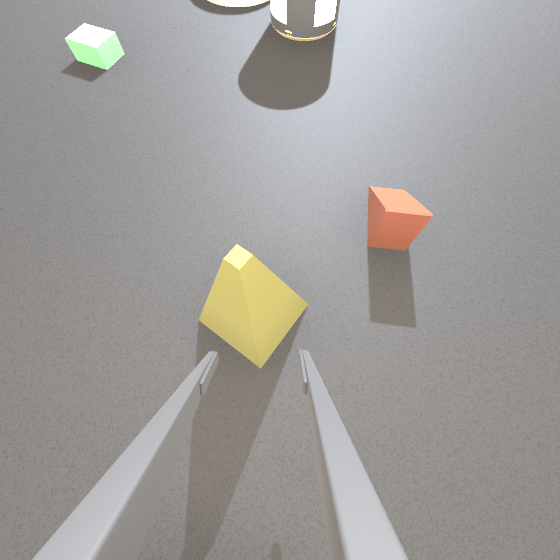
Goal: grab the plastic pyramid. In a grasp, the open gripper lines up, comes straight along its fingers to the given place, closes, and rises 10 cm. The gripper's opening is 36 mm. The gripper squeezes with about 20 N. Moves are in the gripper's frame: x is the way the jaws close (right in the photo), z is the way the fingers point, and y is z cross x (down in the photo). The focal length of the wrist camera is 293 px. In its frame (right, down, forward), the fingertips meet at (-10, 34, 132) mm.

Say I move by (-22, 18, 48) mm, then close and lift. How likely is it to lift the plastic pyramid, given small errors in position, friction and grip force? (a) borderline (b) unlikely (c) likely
b

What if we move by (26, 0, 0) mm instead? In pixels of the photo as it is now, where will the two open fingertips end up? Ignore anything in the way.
(277, 354) and (357, 354)

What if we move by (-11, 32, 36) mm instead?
(215, 378) and (276, 377)

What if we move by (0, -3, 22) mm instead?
(227, 330) and (296, 329)

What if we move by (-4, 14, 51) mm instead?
(230, 340) and (287, 339)

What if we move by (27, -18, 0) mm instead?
(279, 316) and (361, 315)

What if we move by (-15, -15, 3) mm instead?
(184, 321) and (264, 320)

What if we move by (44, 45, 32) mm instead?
(309, 401) and (370, 400)

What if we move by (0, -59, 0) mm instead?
(211, 221) and (299, 220)
